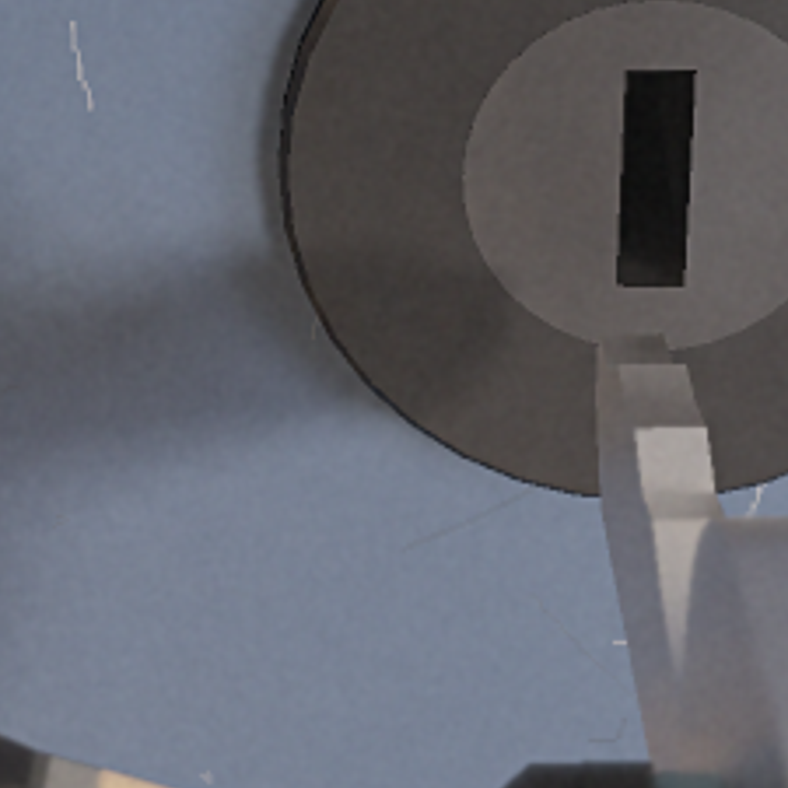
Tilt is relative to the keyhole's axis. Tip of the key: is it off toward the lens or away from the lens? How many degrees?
Toward the lens, 3.9°

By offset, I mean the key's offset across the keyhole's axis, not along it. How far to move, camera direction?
4 mm toward the camera.

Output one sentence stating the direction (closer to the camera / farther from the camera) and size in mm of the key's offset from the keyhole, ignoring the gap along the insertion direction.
The key is 4 mm farther from the camera.

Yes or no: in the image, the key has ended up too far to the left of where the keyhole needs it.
Yes

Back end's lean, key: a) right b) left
a

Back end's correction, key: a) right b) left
b

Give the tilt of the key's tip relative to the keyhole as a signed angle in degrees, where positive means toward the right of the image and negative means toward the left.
-3.5°
